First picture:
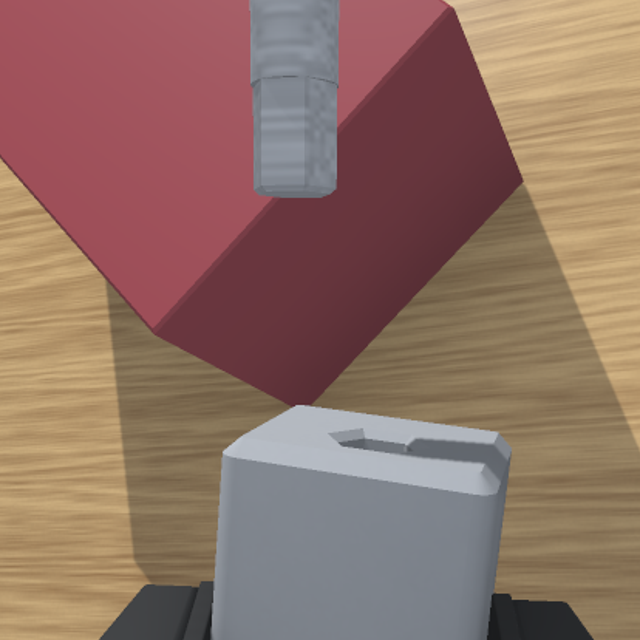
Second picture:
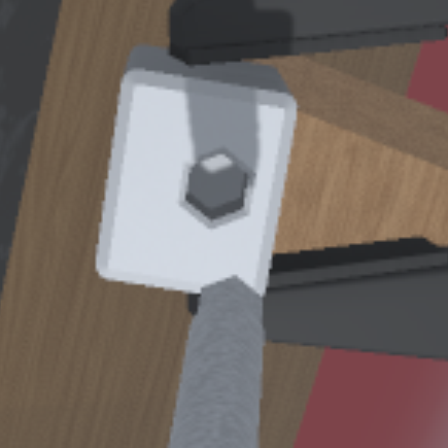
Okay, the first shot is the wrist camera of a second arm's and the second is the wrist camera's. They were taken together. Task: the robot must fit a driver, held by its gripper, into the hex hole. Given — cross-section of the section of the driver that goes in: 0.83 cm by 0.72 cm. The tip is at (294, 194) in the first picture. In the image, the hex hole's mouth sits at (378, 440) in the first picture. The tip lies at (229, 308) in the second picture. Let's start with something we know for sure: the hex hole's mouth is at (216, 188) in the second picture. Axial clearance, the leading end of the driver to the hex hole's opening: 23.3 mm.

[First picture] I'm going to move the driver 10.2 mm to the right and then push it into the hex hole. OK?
Not yet. Tilt the driver's tail end 4.6° to the right and 4.0° toward the viewer, pivoting on its tip. Then make that move, and slide it straight in.
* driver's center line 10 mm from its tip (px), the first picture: (294, 86)
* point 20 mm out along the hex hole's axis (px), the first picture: (397, 239)
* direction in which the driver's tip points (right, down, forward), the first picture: [-0.01, 0.99, 0.12]
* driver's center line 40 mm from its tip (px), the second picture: (214, 433)
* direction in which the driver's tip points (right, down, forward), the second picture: [0.06, -0.41, 0.91]
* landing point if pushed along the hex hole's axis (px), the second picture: (224, 268)
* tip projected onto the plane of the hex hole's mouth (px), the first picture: (276, 432)

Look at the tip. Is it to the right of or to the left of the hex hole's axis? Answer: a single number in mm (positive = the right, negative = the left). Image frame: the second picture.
+1.0

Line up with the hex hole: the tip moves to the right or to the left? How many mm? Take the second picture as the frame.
left, 1.0 mm
